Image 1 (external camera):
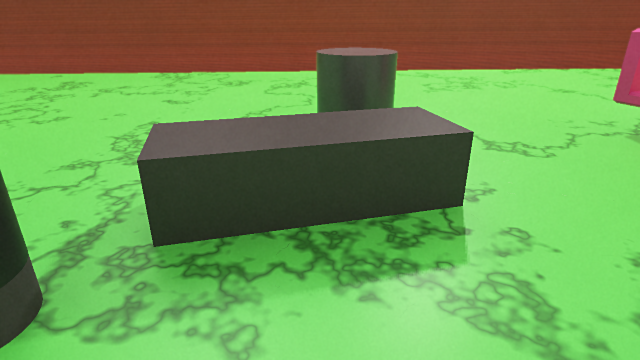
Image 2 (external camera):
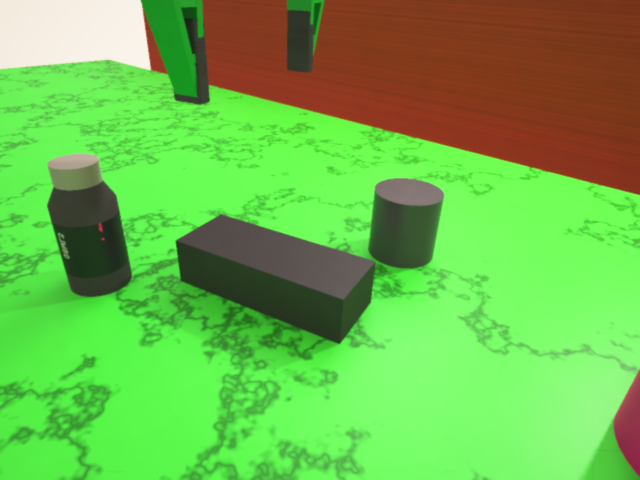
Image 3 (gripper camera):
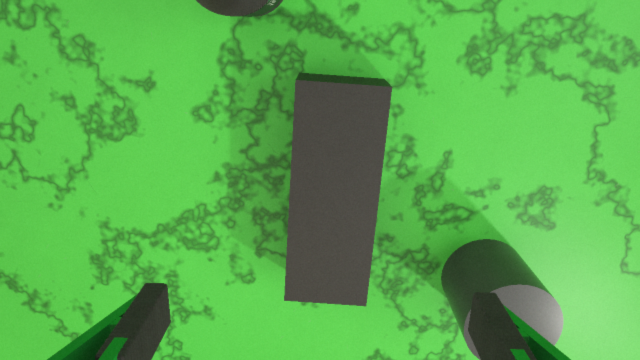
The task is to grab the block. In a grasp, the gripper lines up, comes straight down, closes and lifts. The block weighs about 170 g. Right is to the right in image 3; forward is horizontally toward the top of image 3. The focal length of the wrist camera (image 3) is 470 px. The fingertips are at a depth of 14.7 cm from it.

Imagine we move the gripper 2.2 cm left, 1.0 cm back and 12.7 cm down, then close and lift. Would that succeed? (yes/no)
no

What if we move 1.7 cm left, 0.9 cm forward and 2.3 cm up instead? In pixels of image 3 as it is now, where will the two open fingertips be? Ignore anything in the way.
(72, 323) and (432, 333)

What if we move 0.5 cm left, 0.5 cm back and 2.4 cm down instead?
(177, 276) and (434, 283)
